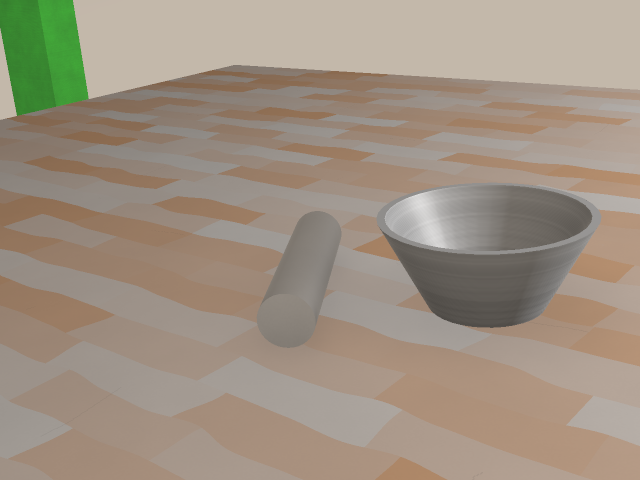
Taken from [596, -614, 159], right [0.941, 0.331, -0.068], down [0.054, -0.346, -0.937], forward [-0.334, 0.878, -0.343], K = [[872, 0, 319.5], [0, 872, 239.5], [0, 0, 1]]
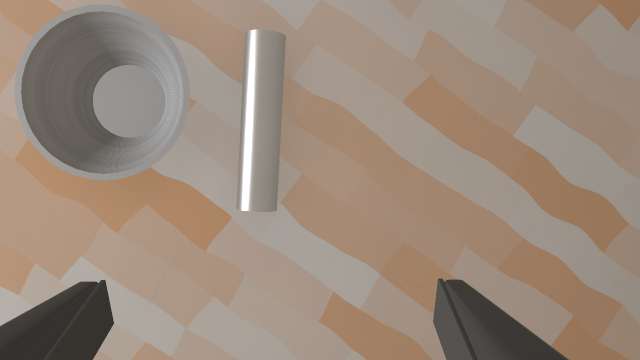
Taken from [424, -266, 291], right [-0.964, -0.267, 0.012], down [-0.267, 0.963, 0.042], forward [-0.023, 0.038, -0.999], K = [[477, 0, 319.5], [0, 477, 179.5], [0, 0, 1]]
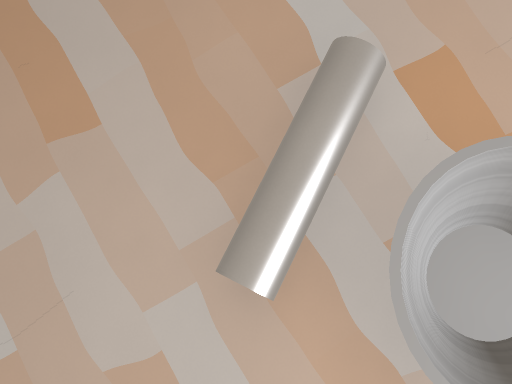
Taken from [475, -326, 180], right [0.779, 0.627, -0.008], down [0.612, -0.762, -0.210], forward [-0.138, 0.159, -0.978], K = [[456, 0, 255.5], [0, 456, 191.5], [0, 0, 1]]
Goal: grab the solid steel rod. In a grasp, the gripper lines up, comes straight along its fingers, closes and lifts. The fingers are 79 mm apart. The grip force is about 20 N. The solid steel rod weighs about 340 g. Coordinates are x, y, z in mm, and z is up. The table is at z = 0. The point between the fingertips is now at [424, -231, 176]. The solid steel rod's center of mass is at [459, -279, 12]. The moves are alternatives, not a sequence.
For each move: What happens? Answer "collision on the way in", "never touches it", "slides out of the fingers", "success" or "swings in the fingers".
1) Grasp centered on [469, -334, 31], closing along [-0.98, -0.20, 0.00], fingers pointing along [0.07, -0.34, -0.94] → never touches it
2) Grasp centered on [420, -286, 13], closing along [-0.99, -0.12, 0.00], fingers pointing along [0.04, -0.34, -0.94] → collision on the way in
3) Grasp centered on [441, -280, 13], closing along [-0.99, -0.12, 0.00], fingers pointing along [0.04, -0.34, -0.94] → success
